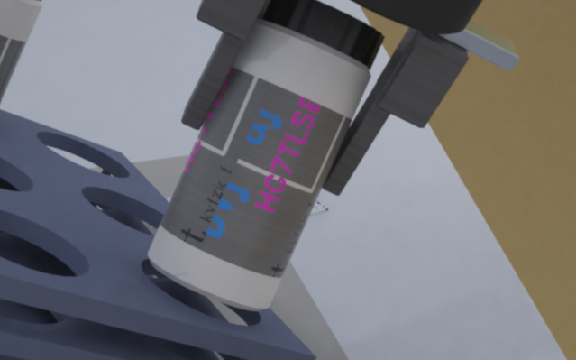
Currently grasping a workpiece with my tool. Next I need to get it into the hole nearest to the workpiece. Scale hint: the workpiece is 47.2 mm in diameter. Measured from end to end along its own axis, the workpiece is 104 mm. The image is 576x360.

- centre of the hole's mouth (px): [201, 290]
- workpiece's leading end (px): [206, 284]
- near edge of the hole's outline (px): [192, 308]
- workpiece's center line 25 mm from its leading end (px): [234, 220]
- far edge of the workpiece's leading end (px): [211, 275]
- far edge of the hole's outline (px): [209, 275]
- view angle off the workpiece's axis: 80°
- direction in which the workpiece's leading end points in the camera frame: [-0.40, 0.91, 0.10]
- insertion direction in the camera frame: [-0.44, 0.88, 0.20]
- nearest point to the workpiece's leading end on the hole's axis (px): [207, 278]
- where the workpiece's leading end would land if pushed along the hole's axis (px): [200, 297]
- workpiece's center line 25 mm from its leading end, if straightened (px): [237, 223]

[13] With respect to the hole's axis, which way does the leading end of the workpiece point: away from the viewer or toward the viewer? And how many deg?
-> 6° toward

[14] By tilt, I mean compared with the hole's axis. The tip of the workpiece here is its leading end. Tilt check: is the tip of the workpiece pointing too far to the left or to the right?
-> right

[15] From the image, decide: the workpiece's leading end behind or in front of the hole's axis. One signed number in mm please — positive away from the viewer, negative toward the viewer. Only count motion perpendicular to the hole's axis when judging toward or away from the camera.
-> -8.3
